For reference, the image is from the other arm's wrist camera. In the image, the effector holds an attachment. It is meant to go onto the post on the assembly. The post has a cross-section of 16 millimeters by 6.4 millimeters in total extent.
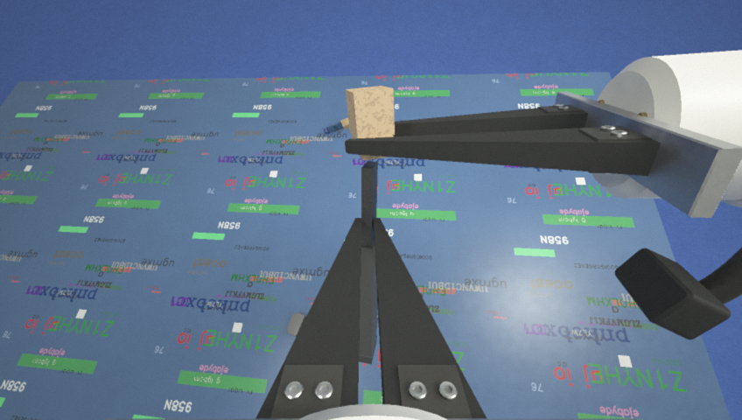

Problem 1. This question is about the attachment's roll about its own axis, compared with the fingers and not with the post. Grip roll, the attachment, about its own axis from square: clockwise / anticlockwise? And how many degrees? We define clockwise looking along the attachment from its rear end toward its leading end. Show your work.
Across its leading end, its midline runs from [357, 154] to [386, 149]
Square in the fingers, that would run from [357, 152] to [387, 151]
So it's rolled about 27° anticlockwise
Answer: anticlockwise, 27 deg
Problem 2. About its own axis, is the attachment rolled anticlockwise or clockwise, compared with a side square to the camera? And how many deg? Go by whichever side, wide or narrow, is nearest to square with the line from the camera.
anticlockwise, 14 deg
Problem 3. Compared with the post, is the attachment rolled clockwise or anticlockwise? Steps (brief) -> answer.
Across its leading end, its midline runs from [357, 154] to [386, 149]
Matched to the post, that would run from [357, 152] to [387, 151]
So it's rolled about 27° anticlockwise
Answer: anticlockwise
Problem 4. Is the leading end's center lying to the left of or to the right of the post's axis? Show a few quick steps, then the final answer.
Leading end at [372, 152], post at [370, 164]
Gap along the axis ≈ 7.6 mm
Pushed straight on, it lands at [372, 165]
Its miss has a component of 2.3 px to the right
Scale that way ≈ 1.75 px/mm
Offset = 2.3 / 1.75 = 1.3 mm
Answer: right
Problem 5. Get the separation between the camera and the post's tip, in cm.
17.1 cm
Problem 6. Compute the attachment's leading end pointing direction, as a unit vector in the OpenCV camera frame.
[0.08, 0.89, 0.45]
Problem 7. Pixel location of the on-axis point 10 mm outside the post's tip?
[370, 147]
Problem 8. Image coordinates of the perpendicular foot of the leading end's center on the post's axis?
[370, 151]
